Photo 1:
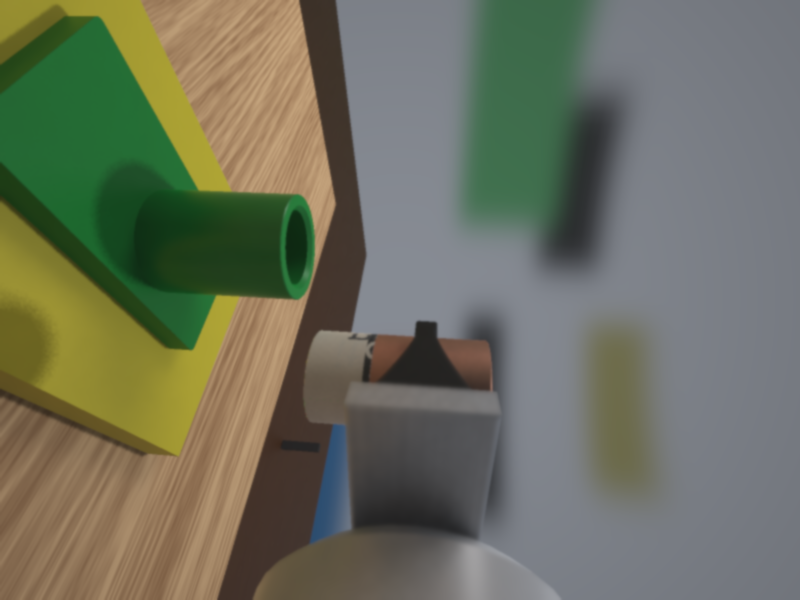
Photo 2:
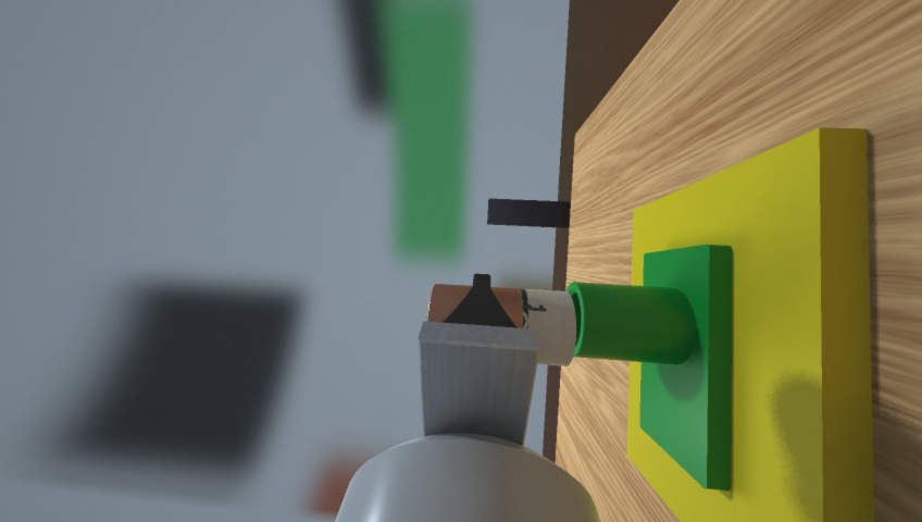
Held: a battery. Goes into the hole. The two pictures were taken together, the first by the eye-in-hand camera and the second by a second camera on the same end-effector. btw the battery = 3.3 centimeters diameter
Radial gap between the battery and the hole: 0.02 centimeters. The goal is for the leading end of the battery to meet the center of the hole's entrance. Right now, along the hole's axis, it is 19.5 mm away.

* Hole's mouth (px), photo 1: [300, 247]
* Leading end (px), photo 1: [317, 375]
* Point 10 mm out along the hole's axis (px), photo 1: [322, 248]
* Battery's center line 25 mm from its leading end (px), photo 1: [384, 380]
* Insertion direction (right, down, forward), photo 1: [-1.00, -0.05, 0.07]
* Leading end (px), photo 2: [565, 328]
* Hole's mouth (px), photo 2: [571, 318]
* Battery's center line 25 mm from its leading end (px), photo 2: [510, 324]
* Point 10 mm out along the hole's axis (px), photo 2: [555, 317]
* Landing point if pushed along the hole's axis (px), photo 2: [610, 331]
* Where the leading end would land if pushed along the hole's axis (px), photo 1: [265, 371]
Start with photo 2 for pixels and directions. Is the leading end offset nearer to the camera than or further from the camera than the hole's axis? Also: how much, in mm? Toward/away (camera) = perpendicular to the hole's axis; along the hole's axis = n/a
Nearer, 59.2 mm
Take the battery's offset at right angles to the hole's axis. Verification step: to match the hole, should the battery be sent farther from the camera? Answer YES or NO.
YES
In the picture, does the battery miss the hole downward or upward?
It misses downward in the picture.
